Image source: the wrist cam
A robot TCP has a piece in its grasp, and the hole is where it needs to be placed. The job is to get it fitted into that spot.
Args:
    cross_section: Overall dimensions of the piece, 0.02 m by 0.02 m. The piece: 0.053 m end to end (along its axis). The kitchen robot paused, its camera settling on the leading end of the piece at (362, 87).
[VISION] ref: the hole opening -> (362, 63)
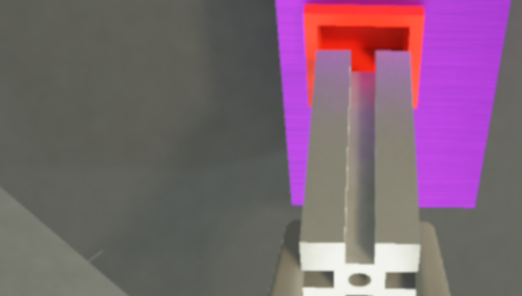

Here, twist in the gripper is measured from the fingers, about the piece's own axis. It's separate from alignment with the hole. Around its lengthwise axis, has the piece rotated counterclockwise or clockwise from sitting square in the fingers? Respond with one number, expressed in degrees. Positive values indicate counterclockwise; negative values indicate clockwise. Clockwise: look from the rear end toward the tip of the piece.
0
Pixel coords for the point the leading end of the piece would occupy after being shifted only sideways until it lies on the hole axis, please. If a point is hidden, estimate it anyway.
(362, 87)
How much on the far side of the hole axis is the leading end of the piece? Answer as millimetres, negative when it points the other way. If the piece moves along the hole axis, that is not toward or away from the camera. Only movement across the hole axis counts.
0
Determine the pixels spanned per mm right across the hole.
4.4
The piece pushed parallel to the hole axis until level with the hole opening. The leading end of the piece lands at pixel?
(362, 63)
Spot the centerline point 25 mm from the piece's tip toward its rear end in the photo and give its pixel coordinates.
(361, 167)
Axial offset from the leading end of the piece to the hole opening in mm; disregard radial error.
9 mm
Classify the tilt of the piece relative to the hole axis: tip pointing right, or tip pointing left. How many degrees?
0 deg
